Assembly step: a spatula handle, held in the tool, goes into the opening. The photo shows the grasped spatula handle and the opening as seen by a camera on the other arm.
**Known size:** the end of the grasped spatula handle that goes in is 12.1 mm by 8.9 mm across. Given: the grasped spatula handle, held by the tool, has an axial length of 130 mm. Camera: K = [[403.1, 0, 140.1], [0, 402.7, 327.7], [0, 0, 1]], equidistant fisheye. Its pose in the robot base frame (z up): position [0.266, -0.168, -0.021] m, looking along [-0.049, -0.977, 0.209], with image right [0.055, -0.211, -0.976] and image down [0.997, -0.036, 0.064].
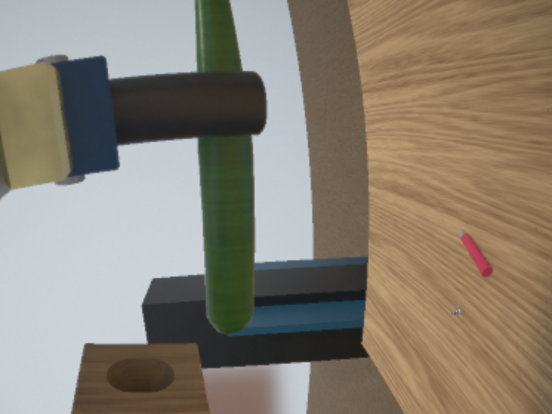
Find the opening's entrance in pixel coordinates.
(140, 374)
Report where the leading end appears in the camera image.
(230, 327)
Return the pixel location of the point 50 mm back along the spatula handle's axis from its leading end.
(224, 124)
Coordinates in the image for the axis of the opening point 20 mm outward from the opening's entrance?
(140, 292)
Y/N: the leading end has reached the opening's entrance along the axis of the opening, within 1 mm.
Yes
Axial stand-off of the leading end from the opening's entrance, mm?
1 mm
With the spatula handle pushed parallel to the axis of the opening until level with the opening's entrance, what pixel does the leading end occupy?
(229, 329)
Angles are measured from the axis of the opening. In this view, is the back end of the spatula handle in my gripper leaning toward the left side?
Yes
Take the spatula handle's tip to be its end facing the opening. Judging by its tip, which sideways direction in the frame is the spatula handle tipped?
Right
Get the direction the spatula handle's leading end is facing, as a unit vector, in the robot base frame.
[0.83, -0.55, 0.06]
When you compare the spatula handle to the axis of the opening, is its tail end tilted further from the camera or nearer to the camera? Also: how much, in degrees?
Further, 1°
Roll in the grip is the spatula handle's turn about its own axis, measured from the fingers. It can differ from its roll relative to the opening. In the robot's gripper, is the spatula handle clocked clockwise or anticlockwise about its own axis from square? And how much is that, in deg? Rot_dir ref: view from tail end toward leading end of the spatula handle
Anticlockwise, 4°
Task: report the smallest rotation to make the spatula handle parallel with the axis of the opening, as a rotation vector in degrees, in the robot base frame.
[-3, -5, -1]
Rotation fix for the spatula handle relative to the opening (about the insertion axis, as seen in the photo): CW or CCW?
CW
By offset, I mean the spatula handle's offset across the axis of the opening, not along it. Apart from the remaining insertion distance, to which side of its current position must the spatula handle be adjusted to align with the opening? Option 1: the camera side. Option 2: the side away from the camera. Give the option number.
1
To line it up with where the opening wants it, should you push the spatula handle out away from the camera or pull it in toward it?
Pull in
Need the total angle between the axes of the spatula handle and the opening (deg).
7°
